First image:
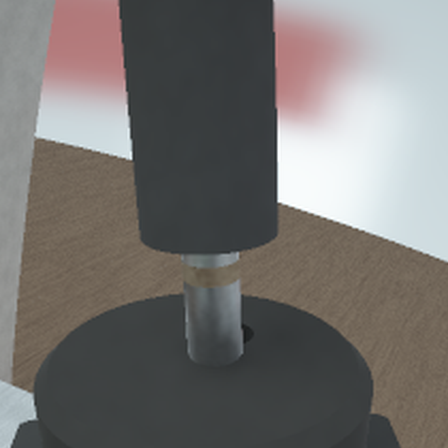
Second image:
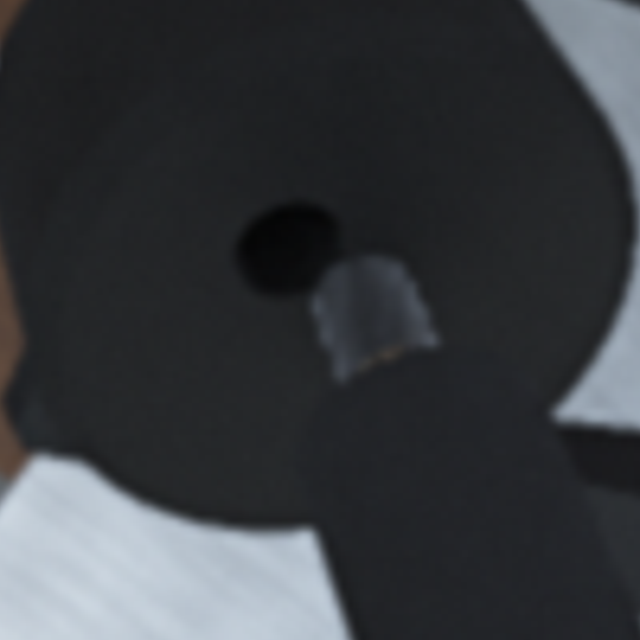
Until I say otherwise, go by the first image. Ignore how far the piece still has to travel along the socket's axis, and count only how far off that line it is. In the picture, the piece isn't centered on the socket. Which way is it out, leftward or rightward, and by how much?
Leftward, 1.1 mm
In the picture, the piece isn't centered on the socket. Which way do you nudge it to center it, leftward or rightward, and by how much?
Rightward, 1.1 mm
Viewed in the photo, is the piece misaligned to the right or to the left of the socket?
Left
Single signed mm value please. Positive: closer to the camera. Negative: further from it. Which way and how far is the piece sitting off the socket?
5.2
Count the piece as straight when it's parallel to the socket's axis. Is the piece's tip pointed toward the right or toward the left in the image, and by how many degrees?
Toward the right, 2°
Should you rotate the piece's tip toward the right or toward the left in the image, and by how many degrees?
Toward the left, 2°
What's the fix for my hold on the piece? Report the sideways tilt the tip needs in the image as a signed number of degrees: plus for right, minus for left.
-2°
